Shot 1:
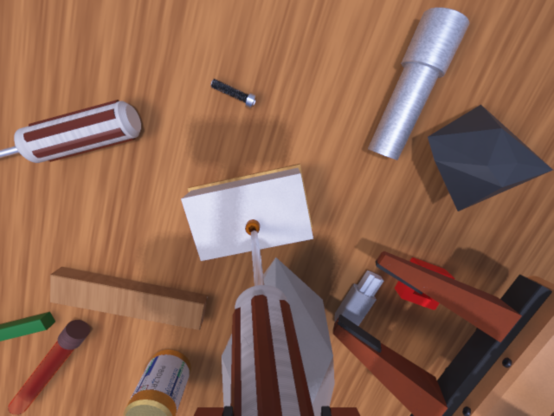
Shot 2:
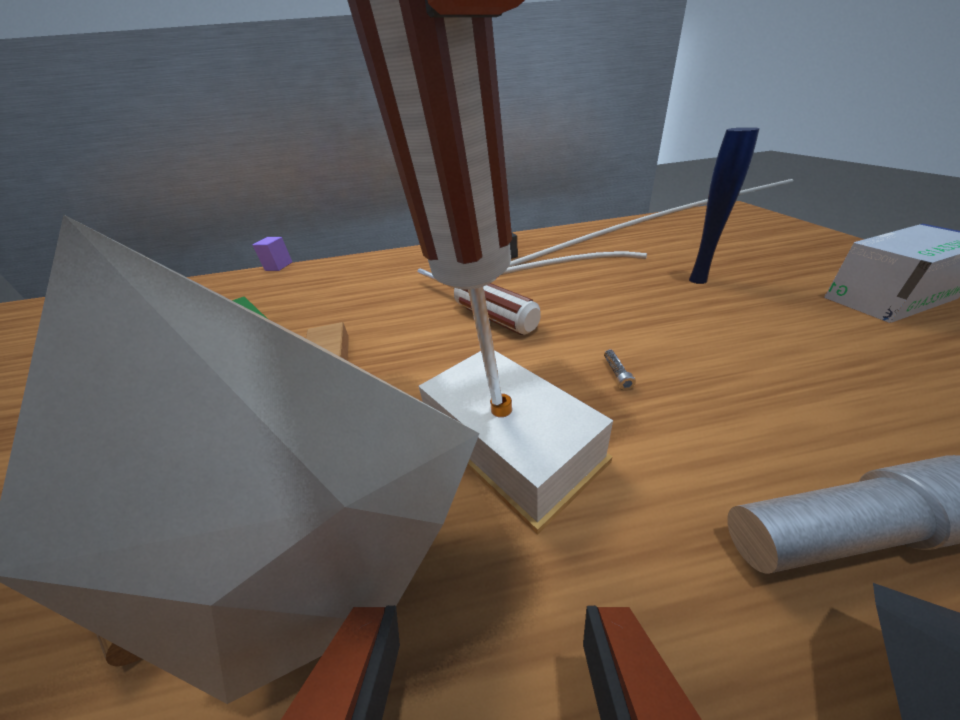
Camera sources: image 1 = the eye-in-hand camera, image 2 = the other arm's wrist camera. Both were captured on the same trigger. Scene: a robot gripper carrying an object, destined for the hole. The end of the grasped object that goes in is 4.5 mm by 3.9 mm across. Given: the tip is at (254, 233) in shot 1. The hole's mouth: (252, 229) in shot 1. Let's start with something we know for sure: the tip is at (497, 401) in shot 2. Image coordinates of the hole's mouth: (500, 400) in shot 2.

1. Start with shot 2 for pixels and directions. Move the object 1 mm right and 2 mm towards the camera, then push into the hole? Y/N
No. That move goes the wrong way. Swing the object's back end 4 degrees right and 9 degrees away from the camera, pivoting on its tip. Roll it 12 degrees counterclockwise, as seen from its back end. Shift the object 1 mm right and 2 mm away from the camera. Then push it straight in.
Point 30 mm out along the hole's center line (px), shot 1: (247, 250)
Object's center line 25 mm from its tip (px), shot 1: (256, 256)
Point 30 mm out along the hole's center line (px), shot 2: (495, 337)
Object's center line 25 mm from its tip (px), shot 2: (488, 357)
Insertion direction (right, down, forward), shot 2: [0.07, 0.79, 0.61]
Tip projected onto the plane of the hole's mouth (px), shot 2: (497, 403)
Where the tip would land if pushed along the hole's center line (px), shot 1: (254, 232)
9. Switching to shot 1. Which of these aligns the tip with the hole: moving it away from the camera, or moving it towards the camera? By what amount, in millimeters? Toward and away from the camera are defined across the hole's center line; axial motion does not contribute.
2 mm towards
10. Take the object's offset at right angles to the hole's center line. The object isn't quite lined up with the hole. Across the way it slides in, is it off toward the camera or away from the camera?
away
